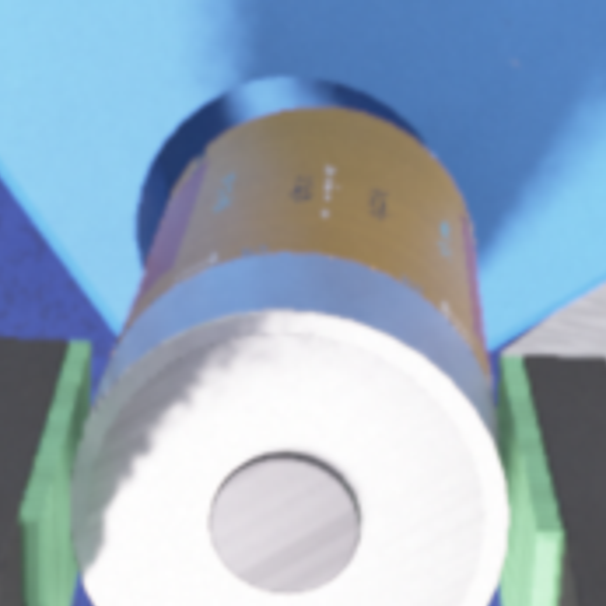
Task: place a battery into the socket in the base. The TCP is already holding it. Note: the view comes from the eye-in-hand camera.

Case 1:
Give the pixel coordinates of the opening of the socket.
(294, 231)
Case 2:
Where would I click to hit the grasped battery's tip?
(316, 257)
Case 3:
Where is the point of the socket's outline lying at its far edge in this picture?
(289, 378)
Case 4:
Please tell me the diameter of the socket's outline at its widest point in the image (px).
320 px
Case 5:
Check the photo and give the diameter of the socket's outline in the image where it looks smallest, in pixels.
300 px
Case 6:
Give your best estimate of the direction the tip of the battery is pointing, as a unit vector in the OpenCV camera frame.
[0.09, -0.28, 0.96]
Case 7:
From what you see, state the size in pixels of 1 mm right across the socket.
9.2
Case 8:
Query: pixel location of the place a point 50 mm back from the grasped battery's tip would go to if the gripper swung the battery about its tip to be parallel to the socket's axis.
(312, 472)
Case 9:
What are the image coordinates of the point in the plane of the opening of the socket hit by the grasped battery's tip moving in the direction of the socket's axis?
(316, 231)
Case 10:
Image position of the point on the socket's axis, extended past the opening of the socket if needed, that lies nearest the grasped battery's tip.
(293, 258)
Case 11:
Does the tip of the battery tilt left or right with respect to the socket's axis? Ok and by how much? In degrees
Right, 2°
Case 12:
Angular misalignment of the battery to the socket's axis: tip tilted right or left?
Right
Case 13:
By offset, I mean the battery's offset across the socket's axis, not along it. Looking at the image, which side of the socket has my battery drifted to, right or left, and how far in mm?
Right, 2.4 mm
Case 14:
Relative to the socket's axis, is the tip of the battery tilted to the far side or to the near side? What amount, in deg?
Far side, 1°
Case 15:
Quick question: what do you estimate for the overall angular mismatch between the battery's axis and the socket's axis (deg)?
2°
